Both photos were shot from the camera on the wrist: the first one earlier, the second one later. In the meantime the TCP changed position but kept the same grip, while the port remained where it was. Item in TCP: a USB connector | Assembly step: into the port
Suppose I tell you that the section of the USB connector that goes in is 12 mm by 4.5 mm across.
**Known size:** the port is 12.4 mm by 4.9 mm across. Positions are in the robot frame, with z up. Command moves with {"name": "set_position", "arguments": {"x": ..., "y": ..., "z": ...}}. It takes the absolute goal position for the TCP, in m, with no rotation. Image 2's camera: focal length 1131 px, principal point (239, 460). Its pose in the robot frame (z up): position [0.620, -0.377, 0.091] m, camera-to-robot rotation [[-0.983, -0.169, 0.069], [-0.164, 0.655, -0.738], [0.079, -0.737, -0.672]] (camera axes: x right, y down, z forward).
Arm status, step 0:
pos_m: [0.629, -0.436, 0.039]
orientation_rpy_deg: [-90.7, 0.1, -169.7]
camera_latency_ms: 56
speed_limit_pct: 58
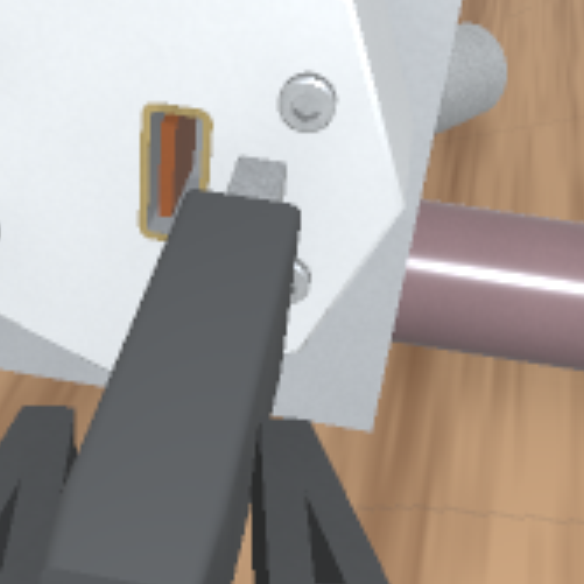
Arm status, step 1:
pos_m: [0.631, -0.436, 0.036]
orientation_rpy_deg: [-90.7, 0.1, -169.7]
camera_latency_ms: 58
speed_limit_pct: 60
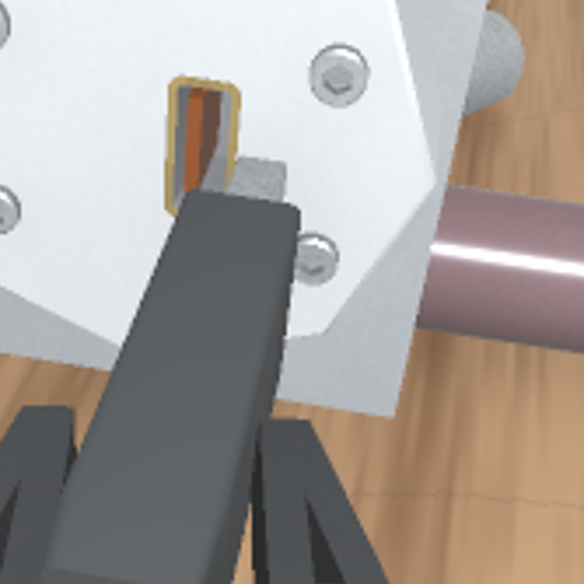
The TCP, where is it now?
[0.631, -0.436, 0.036]
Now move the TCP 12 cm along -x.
{"name": "set_position", "arguments": {"x": 0.511, "y": -0.436, "z": 0.036}}
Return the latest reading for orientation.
[-90.7, 0.1, -169.7]
